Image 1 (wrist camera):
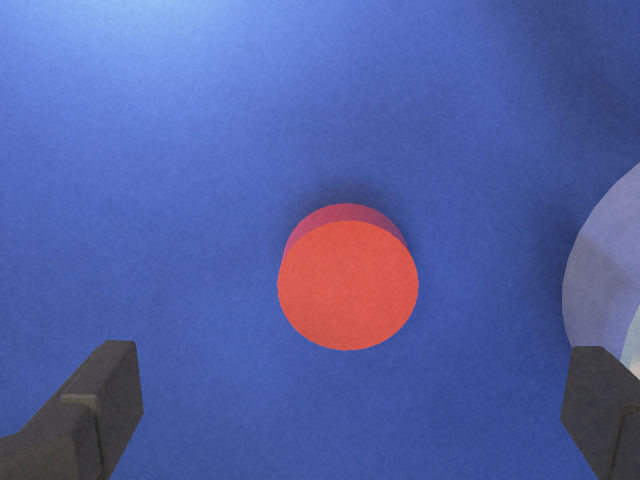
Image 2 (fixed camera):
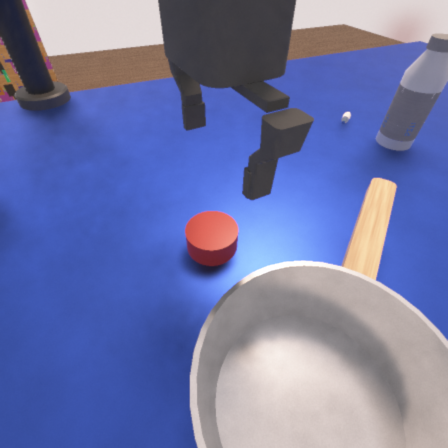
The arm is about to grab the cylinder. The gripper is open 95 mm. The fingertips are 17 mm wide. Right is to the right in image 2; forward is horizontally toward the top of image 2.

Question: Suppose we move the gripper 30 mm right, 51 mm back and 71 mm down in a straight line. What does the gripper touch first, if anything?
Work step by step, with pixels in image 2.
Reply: Path of the gripper's tip: [221, 155] to [256, 261]
Height above the table: 103 mm to 32 mm
After 52 mm, a finger hits the pan at [285, 263].
Answer: The pan
